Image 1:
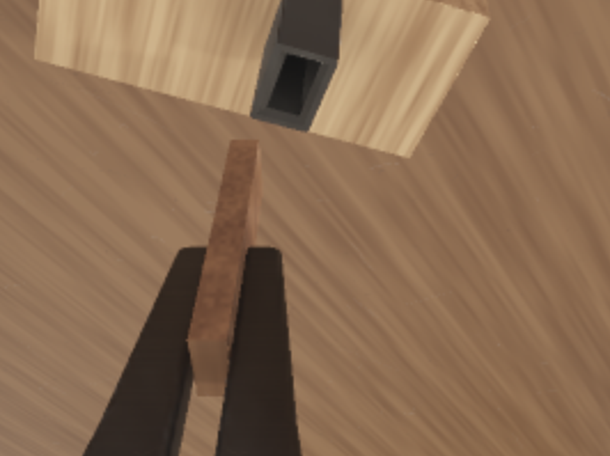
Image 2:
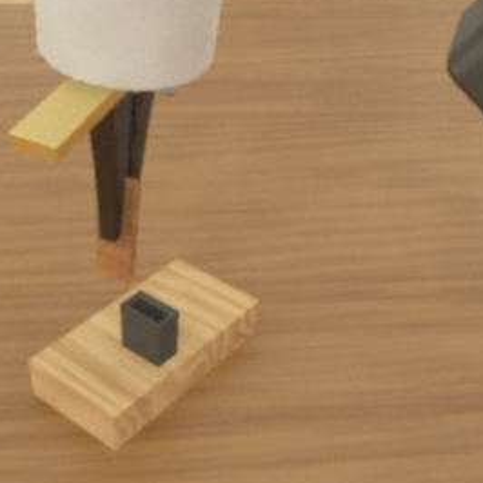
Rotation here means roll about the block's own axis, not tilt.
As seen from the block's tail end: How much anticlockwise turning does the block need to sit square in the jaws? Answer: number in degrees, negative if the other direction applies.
0
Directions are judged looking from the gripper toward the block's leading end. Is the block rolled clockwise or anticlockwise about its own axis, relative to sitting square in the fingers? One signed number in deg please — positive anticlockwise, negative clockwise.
0
